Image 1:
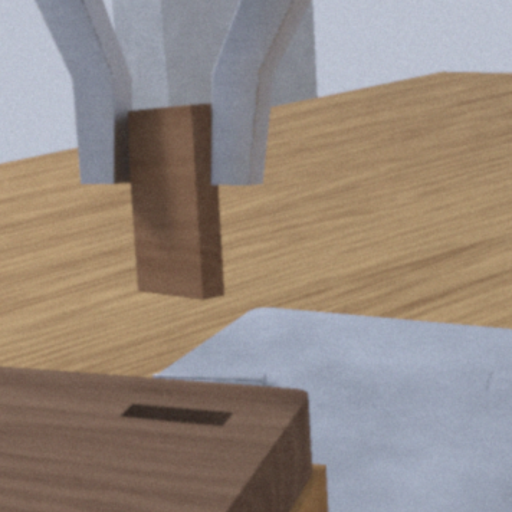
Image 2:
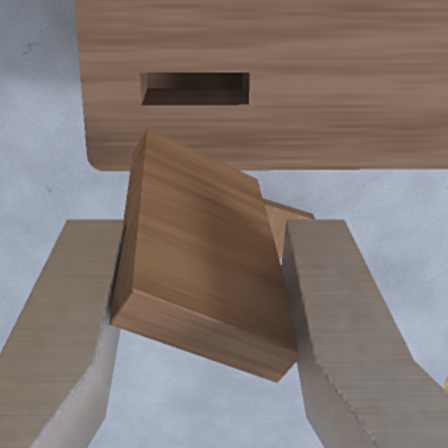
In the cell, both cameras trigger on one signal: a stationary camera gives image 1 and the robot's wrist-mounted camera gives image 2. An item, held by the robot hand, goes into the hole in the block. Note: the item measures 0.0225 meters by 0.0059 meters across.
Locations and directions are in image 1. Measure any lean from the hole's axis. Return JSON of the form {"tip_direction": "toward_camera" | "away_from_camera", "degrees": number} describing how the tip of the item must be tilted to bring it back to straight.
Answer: {"tip_direction": "away_from_camera", "degrees": 8}
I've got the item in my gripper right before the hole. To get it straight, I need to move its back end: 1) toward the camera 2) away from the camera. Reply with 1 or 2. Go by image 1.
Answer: 1
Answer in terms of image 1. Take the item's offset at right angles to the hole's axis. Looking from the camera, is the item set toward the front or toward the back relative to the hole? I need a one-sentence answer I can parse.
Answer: It is set toward the back.
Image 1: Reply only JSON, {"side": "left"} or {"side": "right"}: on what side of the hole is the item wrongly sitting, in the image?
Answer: {"side": "right"}
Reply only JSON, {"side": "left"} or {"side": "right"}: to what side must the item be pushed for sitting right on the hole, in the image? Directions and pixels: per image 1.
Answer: {"side": "left"}
